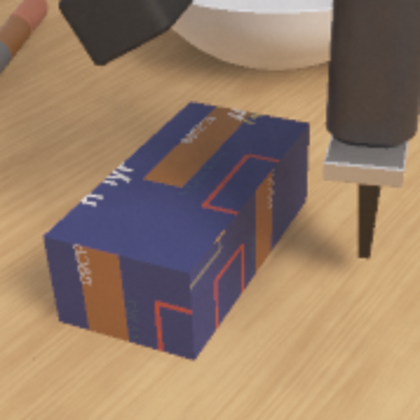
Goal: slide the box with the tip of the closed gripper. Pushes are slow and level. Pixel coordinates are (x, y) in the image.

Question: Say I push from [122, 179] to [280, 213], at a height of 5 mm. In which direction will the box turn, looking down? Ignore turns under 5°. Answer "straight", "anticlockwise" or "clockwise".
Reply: clockwise
